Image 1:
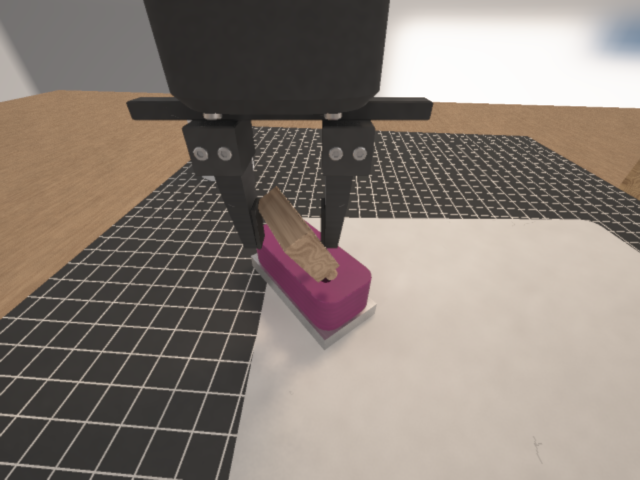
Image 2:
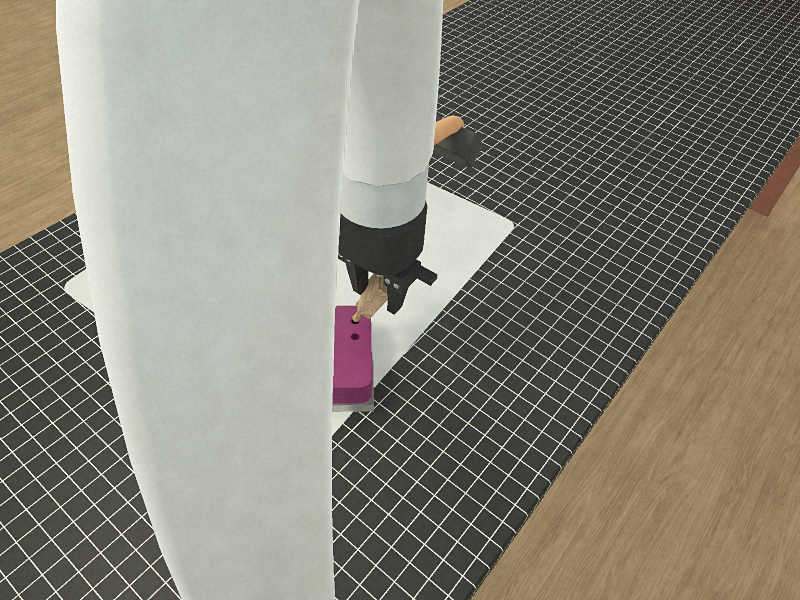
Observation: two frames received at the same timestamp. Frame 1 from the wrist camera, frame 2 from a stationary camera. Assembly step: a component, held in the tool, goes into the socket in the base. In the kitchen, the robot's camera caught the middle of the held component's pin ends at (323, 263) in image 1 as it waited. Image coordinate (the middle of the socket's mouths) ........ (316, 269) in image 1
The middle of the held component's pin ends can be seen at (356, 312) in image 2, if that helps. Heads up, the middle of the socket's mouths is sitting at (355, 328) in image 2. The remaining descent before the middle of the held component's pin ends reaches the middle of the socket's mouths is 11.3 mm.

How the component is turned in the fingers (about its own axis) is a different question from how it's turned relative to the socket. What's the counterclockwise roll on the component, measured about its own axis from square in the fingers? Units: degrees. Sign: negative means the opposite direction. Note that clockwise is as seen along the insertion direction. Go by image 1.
32
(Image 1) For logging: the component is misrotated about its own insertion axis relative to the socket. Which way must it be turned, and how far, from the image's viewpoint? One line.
counterclockwise 10 degrees
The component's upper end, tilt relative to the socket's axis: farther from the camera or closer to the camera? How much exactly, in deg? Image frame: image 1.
22° closer
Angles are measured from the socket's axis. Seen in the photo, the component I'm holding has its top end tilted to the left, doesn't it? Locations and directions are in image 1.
Yes
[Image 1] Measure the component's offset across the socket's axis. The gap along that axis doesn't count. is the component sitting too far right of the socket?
yes
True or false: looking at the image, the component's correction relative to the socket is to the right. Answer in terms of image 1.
False
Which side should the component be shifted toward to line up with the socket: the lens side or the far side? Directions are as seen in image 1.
the far side
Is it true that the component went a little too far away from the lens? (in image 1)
No
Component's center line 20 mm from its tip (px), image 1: (308, 247)
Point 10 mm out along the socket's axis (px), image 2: (355, 321)
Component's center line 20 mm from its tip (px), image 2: (368, 299)
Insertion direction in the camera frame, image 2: [-0.04, 0.66, 0.75]
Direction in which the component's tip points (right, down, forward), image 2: [-0.55, 0.58, 0.60]
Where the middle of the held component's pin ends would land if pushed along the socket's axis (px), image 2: (356, 320)
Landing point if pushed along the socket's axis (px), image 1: (323, 278)
